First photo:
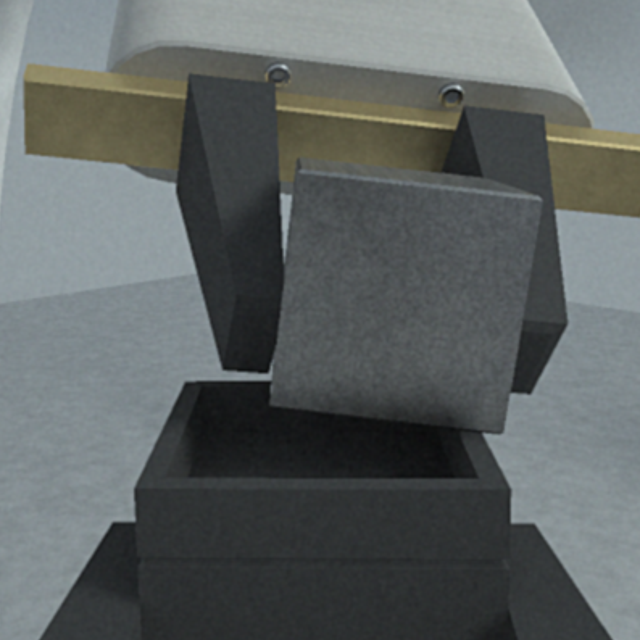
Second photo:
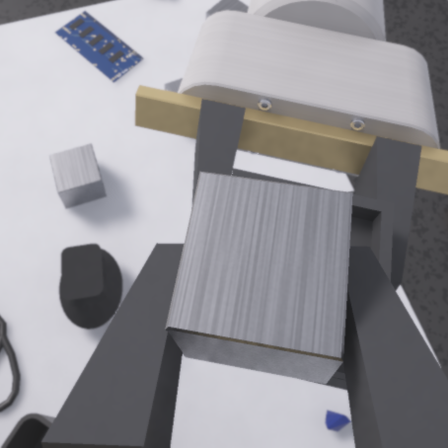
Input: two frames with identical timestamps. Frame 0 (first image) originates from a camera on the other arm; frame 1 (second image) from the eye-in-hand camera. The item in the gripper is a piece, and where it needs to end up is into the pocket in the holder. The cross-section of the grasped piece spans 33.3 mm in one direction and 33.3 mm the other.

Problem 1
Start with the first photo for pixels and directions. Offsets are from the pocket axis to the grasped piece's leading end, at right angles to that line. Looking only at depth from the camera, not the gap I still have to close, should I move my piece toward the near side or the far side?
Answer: Toward the near side.

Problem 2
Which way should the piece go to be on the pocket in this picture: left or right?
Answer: left

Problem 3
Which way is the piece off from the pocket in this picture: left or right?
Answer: right

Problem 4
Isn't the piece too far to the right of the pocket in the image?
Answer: Yes

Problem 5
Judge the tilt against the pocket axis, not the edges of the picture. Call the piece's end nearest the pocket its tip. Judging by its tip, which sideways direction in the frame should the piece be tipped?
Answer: Right
